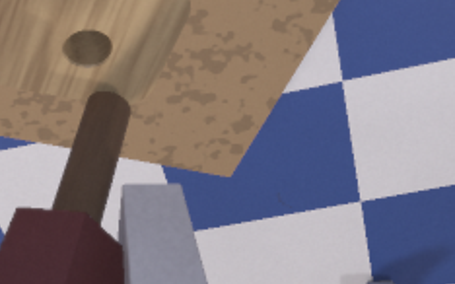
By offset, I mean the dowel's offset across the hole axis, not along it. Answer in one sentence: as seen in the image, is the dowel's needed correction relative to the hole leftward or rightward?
Its needed correction is leftward.
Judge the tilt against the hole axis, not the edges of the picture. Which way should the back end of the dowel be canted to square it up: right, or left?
It should be canted right.
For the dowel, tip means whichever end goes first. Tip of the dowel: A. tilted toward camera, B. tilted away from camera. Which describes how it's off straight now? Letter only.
B
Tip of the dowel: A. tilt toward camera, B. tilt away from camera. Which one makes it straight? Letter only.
A
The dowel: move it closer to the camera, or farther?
Closer
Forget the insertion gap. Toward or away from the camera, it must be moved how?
Toward the camera
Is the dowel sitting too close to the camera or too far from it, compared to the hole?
Too far
